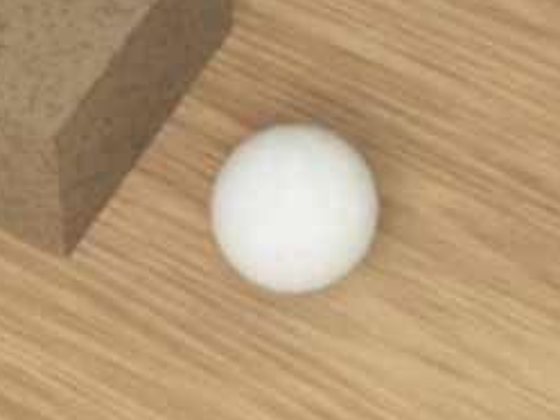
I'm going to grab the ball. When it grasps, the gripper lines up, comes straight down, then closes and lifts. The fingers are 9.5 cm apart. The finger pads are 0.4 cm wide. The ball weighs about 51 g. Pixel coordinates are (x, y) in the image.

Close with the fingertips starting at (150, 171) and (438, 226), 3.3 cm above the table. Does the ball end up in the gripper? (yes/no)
yes
